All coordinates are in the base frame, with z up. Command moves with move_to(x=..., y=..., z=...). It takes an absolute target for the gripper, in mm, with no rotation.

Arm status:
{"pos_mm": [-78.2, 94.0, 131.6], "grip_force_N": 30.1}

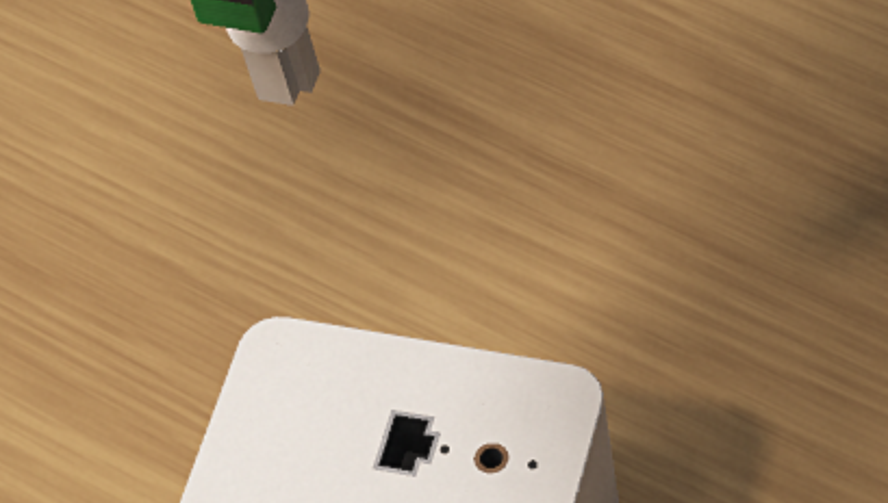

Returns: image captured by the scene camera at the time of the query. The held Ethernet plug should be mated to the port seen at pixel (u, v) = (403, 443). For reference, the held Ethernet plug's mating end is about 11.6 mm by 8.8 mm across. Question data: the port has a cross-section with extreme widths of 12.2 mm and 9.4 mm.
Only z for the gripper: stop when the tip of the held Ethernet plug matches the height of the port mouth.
move_to(x=-78.2, y=94.0, z=48.8)
